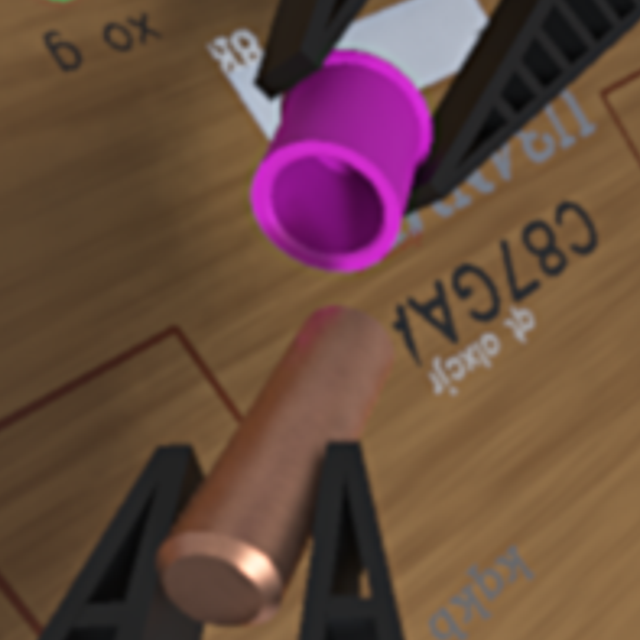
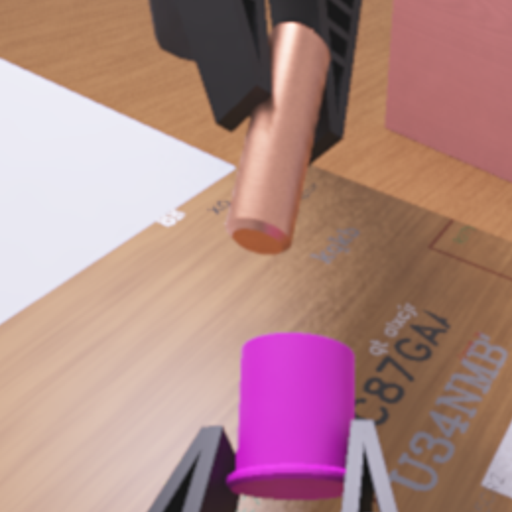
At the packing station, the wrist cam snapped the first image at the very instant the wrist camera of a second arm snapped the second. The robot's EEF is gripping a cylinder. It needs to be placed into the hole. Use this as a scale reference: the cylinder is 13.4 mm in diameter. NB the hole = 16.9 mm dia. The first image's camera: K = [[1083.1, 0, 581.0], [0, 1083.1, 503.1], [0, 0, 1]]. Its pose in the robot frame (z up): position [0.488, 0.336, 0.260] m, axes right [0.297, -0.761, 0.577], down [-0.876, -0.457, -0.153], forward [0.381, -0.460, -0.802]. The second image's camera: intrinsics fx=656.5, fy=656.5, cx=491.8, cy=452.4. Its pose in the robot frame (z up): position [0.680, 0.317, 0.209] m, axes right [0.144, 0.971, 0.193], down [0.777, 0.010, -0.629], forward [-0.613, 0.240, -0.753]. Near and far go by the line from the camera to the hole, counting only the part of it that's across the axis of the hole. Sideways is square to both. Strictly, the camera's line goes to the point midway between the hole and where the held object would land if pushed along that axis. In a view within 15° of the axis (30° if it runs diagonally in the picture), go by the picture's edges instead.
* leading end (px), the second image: (257, 242)
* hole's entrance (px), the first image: (326, 209)
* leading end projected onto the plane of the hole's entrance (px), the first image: (376, 243)
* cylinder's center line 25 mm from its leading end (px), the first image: (292, 448)
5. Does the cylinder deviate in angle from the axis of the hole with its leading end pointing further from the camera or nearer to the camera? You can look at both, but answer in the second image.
further
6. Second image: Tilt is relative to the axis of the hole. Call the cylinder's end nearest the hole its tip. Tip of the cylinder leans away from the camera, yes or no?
Yes
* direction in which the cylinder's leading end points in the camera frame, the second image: [-0.12, 0.97, -0.22]
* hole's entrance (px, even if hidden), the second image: (299, 354)
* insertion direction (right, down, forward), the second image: [0.05, 0.97, -0.23]
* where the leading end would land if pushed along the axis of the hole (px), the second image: (253, 352)
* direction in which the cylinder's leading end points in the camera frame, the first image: [0.11, -0.62, 0.78]
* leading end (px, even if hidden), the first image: (349, 343)
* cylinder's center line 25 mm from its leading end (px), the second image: (279, 139)
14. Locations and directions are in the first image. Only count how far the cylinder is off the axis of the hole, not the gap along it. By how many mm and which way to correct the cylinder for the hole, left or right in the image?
8.4 mm left
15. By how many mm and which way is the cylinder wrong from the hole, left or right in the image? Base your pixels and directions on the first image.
8.4 mm right
